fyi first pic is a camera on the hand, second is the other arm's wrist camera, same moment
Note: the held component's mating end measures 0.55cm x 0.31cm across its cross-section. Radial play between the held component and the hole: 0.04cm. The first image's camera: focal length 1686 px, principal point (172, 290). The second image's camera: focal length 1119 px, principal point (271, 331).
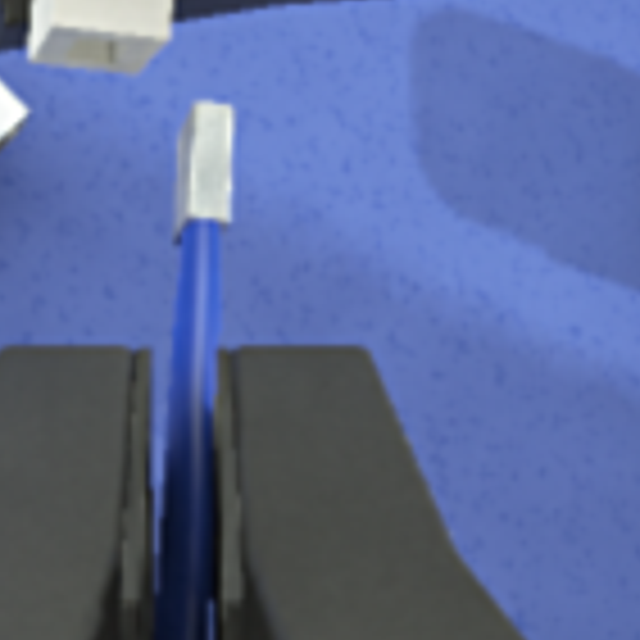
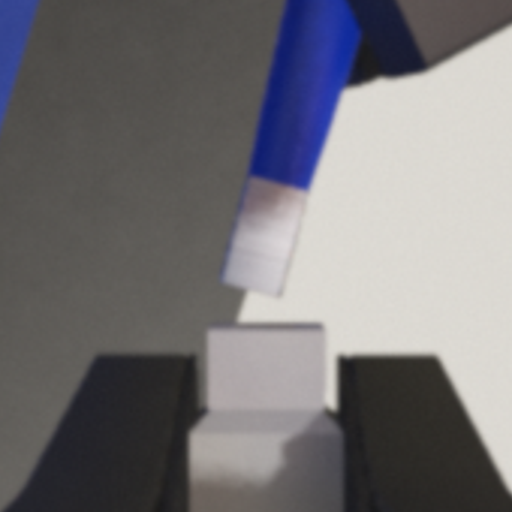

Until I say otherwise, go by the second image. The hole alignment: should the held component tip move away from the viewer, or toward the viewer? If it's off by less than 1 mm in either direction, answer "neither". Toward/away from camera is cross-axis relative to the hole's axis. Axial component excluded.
Away

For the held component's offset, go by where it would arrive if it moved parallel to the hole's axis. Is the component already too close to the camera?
Yes

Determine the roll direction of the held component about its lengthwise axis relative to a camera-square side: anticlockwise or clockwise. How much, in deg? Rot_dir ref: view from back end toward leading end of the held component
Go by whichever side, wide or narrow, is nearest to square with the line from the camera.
1.5° anticlockwise

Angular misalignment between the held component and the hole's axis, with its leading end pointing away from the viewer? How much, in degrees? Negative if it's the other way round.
-3.2

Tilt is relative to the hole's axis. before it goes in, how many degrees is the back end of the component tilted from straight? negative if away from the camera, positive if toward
-3.2°

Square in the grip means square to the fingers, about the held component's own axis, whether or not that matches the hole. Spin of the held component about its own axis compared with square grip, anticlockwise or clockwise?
Clockwise

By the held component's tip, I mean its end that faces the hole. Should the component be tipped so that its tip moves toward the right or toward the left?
Its tip should move toward the right.

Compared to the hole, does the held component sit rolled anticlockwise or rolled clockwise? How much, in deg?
2.2° anticlockwise
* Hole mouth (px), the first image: (96, 51)
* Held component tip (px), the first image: (205, 119)
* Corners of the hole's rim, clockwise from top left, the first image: (78, 37), (131, 43), (114, 64), (63, 58)
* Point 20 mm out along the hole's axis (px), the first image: (78, 327)
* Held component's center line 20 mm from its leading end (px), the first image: (193, 375)
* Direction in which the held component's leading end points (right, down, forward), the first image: [0.05, -0.92, 0.39]
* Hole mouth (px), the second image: (266, 325)
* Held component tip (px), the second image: (249, 290)
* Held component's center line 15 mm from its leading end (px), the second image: (295, 119)
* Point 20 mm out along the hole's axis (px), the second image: (266, 108)
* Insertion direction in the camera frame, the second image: [0.00, 1.00, 0.09]
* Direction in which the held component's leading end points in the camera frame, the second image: [-0.26, 0.96, 0.03]
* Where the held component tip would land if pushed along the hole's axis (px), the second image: (249, 334)
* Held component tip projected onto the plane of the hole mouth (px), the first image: (208, 69)

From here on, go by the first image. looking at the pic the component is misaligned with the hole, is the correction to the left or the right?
to the left

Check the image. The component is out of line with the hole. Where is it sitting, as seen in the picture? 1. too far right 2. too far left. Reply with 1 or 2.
1

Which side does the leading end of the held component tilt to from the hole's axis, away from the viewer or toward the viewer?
Away
